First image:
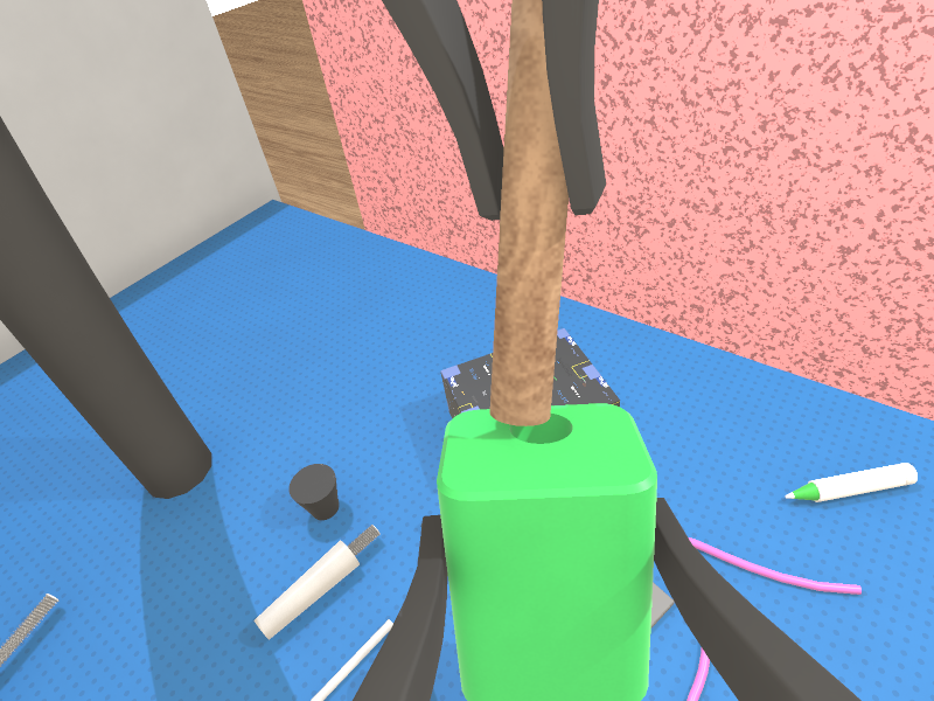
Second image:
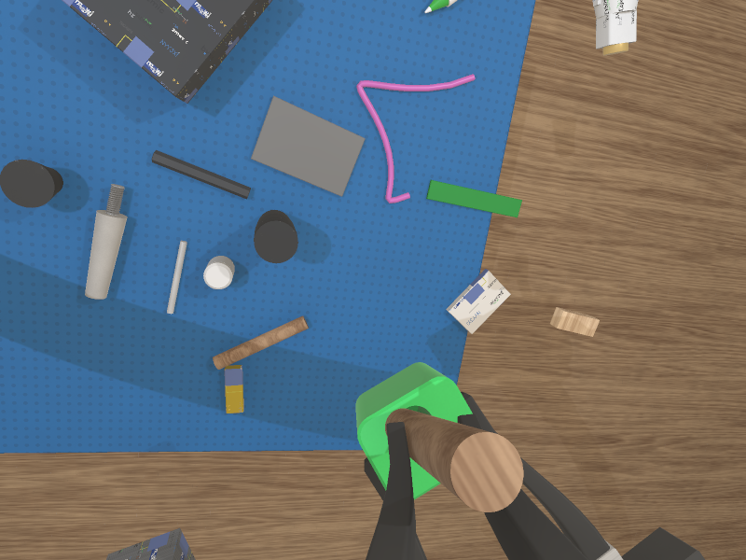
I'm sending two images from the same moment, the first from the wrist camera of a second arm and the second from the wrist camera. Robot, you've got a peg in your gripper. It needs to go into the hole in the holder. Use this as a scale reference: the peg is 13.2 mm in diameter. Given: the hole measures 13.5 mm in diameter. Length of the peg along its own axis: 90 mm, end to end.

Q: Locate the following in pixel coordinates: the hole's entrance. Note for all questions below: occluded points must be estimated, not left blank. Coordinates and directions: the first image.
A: x=541, y=427
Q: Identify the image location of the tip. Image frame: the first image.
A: x=519, y=413
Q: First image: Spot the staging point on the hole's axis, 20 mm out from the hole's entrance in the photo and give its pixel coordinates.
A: x=537, y=341
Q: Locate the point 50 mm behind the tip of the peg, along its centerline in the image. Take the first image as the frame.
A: x=536, y=174
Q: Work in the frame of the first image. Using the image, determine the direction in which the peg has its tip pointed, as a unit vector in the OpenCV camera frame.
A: [-0.04, 0.96, 0.28]
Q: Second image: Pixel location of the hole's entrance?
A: x=415, y=424
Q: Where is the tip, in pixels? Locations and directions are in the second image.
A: x=403, y=427
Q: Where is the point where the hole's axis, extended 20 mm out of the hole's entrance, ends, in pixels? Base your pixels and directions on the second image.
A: x=424, y=438
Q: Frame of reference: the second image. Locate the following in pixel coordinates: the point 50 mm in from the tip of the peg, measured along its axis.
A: x=434, y=443
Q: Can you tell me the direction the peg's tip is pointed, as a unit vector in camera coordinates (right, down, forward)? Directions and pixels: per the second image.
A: [-0.12, 0.22, 0.97]
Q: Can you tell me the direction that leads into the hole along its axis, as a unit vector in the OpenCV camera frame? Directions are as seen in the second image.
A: [-0.07, 0.07, 0.99]
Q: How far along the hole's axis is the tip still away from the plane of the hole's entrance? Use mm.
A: 2.4 mm
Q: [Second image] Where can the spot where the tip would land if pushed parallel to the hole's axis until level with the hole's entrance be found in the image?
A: x=402, y=425
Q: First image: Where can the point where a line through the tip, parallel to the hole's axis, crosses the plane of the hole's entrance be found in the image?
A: x=520, y=423
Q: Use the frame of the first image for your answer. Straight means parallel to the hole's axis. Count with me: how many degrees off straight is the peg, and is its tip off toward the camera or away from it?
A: 6 degrees, toward the camera.
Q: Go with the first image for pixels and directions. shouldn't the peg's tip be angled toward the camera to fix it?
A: no
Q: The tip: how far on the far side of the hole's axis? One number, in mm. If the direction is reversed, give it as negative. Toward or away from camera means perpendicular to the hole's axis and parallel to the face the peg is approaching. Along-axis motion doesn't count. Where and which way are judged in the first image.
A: +2.0
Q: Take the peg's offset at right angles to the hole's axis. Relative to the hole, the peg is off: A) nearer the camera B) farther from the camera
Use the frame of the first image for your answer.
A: B
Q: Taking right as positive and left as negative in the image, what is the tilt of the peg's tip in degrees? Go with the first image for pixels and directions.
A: -7°
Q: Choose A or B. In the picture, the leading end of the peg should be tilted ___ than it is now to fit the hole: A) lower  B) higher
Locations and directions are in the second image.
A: B
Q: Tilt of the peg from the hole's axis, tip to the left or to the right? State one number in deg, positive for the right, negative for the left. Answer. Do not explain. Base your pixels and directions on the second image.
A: -3
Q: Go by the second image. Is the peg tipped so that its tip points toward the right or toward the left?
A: Its tip points toward the left.
